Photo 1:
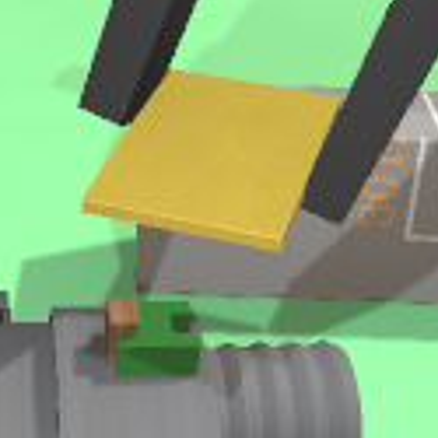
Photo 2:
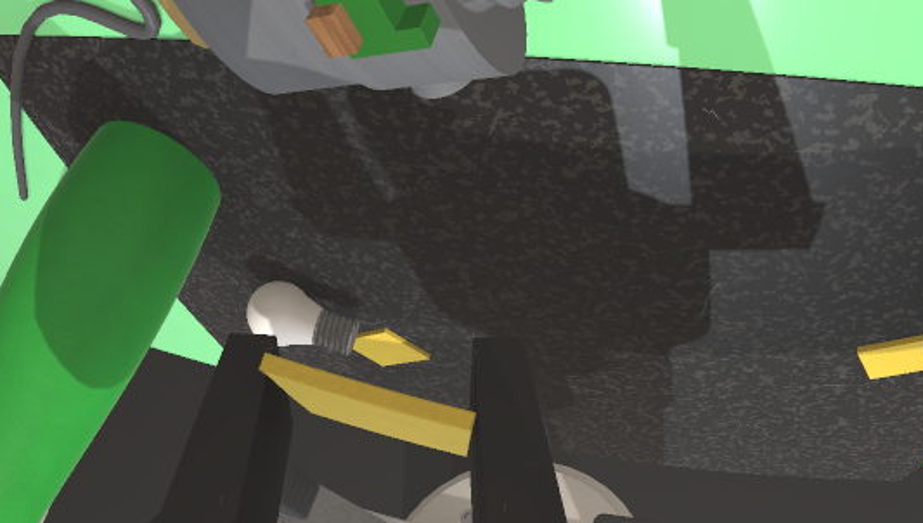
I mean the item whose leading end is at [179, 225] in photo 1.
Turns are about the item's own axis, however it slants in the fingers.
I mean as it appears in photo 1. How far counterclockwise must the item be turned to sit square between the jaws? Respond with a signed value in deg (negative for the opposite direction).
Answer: -16
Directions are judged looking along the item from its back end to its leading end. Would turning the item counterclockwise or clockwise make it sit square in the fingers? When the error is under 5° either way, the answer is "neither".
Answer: Counterclockwise
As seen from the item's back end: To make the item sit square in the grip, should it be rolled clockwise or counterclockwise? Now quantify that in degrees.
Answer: Counterclockwise, 16°
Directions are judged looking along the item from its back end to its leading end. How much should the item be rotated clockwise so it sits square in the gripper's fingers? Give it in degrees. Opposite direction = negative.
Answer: -16
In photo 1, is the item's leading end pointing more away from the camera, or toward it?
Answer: Toward
